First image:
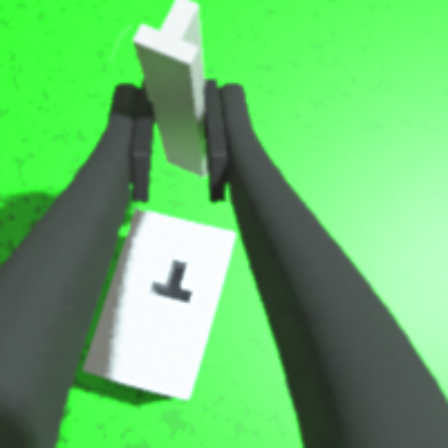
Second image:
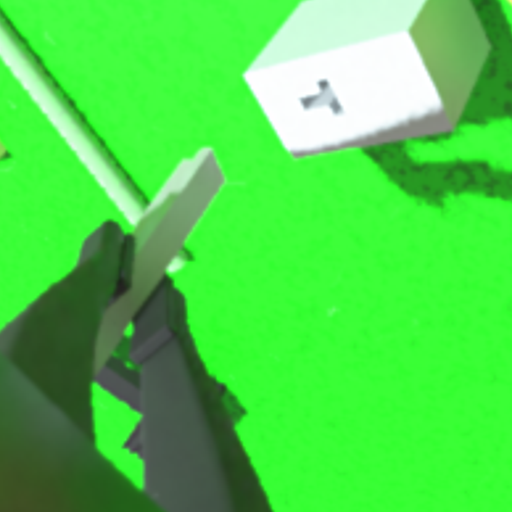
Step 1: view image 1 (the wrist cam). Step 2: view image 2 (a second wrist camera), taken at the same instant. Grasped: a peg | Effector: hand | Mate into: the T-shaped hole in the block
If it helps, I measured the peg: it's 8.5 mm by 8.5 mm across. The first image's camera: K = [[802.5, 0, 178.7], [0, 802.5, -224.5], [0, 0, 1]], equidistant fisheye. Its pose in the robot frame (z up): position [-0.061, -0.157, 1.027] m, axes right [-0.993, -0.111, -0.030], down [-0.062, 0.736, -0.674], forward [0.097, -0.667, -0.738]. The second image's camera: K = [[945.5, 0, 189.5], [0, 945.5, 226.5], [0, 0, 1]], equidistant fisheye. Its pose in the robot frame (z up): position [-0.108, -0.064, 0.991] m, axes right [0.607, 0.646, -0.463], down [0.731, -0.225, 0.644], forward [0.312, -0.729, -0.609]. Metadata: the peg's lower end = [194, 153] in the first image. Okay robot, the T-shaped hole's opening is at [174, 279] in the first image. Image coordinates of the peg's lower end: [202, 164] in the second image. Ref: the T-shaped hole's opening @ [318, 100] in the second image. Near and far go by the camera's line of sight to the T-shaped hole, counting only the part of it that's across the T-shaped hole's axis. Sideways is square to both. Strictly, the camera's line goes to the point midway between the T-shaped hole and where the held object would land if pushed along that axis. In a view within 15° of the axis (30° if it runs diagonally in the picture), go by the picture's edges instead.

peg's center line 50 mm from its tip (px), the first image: [181, 67]
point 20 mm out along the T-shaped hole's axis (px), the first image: [170, 268]
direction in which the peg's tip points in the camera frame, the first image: [0.06, 0.67, 0.74]
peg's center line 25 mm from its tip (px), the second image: [145, 245]
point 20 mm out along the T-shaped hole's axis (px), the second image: [278, 161]
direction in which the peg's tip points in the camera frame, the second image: [0.45, -0.66, 0.60]
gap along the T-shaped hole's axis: 11 mm
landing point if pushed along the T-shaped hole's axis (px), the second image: [226, 133]
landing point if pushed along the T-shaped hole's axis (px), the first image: [194, 166]
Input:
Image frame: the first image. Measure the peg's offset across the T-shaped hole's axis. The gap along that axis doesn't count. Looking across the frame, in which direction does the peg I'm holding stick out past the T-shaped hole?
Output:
To the right.
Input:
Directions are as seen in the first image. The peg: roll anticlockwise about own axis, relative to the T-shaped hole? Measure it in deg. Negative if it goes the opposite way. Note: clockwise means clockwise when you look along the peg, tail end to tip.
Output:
-10
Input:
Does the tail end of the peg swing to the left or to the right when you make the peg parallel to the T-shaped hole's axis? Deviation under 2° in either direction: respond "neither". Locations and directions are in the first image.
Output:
neither
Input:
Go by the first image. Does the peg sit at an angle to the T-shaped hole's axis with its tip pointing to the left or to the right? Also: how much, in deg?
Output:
right, 1°
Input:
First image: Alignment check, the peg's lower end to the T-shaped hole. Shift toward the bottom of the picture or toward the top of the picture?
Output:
down
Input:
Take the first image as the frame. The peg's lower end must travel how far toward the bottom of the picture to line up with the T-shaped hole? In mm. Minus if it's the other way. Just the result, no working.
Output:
26
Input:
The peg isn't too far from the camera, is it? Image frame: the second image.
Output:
Yes, it is.
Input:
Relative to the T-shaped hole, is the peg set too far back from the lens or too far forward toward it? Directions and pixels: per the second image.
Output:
Too far back from the lens, 23 mm.
